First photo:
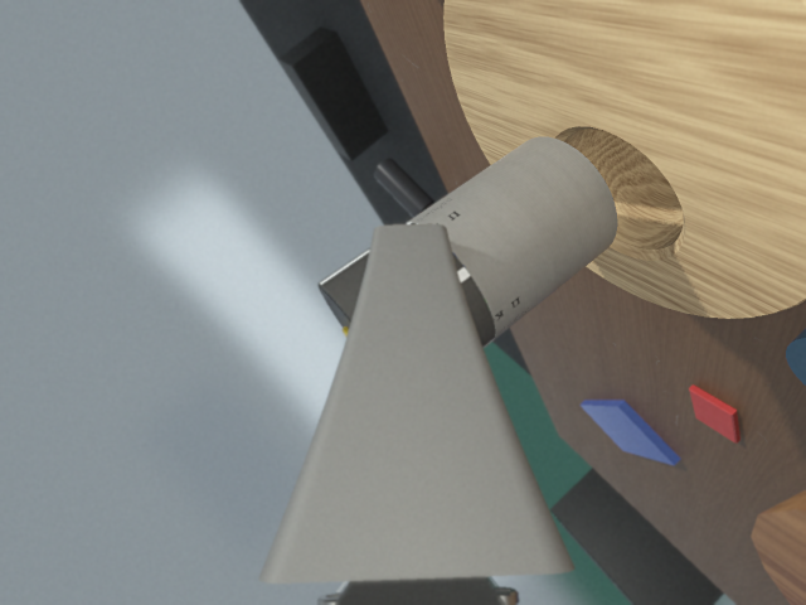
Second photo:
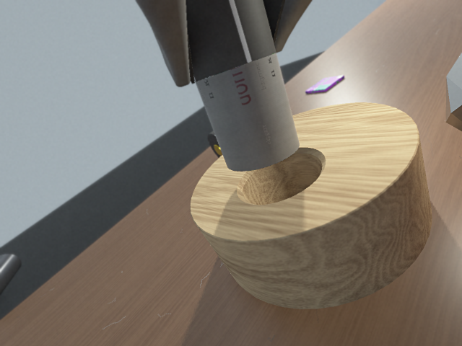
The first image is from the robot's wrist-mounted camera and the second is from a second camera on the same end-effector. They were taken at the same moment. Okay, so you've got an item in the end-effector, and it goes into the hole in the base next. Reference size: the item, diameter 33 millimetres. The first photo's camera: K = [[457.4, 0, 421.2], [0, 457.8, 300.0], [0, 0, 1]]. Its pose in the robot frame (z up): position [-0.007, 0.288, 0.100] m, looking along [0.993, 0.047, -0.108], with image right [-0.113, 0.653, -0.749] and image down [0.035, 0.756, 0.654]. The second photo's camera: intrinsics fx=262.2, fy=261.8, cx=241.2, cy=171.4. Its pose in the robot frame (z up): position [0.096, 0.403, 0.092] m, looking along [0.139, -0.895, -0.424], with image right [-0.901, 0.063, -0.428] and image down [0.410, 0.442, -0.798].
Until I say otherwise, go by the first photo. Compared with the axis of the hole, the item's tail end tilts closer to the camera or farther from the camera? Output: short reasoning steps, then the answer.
If it were straight, the item would be seen about 63° from end-on
It's seen about 56° from end-on
Its tail end leans 63 - 56 = 7° closer to the camera, so its tip points farther from the camera
=> Closer
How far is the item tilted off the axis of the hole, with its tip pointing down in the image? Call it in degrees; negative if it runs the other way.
4
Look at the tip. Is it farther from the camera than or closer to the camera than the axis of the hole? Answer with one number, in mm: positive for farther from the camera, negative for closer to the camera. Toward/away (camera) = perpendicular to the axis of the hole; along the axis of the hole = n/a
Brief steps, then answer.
The first photo: tip at (562, 198), hole at (609, 198)
The second photo: tip at (262, 154), hole at (278, 173)
Let g be the gap along the axis, d the offset away from the first photo's camera, and s the offset downward in the first photo
s ≈ -7.7 mm
In the first photo it looks 7.7 mm out along the axis: 0.86 g + 0.51 d + 0.02 s = 7.7
In the second photo it looks -2.9 mm across the axis (right is positive): -0.99 d + 0.1 s = -2.9
Solving: g = 7.9 mm, d = 2.2 mm
=> 2.2
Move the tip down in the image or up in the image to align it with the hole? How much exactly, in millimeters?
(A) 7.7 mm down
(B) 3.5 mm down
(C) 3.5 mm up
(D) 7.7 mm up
A
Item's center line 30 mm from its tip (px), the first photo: (470, 266)
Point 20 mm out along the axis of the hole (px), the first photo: (550, 250)
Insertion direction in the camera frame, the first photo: [0.75, -0.65, 0.11]
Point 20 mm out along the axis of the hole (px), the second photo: (259, 132)
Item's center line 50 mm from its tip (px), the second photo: (223, 32)
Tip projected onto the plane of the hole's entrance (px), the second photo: (269, 168)
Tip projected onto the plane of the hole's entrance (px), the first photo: (584, 178)
